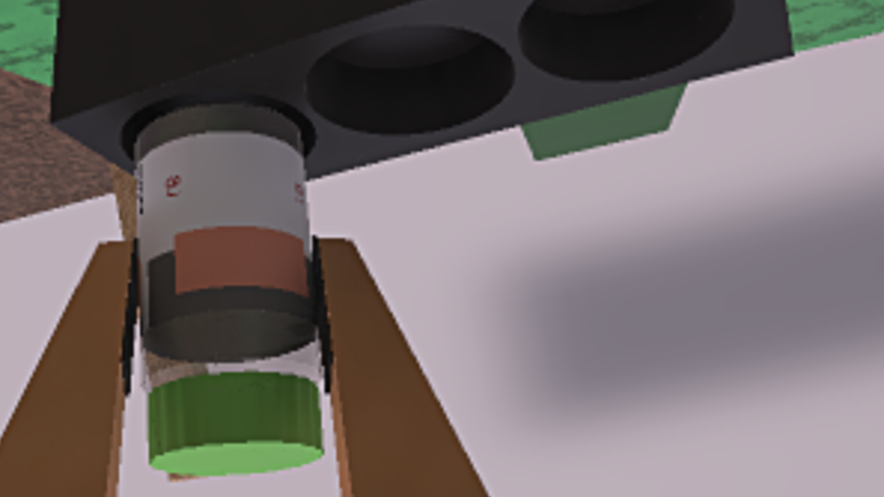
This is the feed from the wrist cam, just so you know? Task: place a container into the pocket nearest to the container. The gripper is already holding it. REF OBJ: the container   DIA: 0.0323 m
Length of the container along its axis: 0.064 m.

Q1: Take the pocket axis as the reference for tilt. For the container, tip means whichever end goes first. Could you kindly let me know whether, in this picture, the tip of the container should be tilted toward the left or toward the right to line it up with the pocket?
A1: The tip should be tilted toward the right.
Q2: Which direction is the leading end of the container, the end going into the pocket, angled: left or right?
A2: left
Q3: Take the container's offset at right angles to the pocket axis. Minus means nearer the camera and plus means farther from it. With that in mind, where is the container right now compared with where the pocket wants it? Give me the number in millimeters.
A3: -3 mm
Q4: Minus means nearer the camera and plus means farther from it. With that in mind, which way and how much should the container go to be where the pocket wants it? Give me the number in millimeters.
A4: +3 mm
